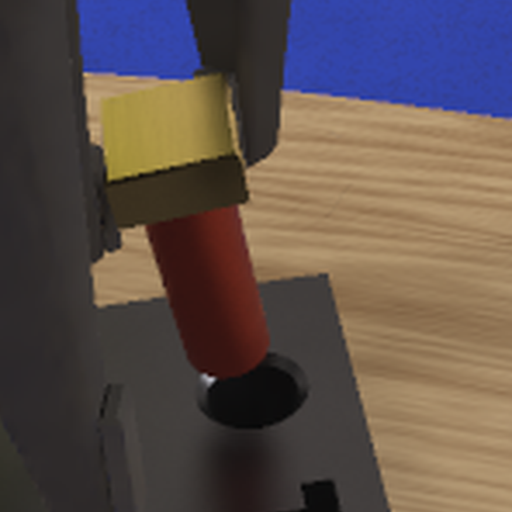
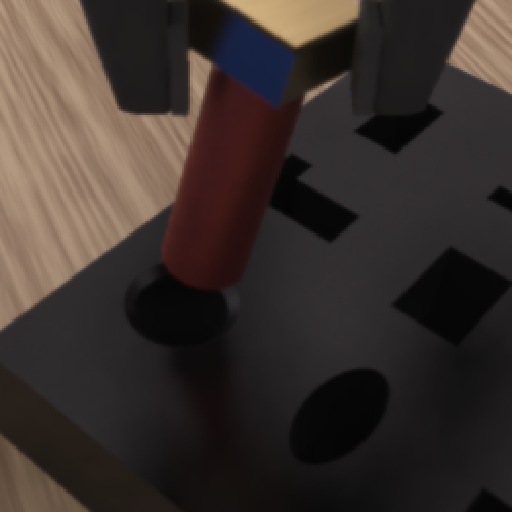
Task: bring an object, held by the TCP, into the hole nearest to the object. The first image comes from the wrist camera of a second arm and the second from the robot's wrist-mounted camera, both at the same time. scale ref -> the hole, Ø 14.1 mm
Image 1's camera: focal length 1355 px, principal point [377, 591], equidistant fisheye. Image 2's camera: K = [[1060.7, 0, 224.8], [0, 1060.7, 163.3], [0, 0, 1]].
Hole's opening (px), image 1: [251, 389]
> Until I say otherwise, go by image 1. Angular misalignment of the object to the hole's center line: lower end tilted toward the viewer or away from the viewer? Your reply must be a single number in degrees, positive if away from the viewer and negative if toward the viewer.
9.5
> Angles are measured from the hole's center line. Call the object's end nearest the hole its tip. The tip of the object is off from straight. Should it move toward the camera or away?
toward
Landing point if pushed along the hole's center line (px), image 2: [200, 308]
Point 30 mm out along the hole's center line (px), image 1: [234, 226]
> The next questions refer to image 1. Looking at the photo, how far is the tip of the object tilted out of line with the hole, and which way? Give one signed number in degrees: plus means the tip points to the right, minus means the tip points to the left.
5.6°
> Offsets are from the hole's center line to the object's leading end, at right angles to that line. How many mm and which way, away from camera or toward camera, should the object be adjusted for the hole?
1 mm away from the camera.
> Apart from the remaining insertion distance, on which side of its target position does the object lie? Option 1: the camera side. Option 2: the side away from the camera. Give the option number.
1
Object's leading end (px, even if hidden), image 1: [228, 348]
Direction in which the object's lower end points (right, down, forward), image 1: [0.09, 0.46, 0.88]
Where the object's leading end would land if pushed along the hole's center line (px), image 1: [234, 397]
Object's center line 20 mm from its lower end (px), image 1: [202, 255]
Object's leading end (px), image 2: [202, 263]
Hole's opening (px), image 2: [181, 302]
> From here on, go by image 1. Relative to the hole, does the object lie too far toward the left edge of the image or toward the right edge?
It lies too far toward the left edge.
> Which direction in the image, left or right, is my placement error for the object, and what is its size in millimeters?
Left, 3 mm
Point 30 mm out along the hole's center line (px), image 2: [186, 147]
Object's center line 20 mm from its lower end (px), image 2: [236, 153]
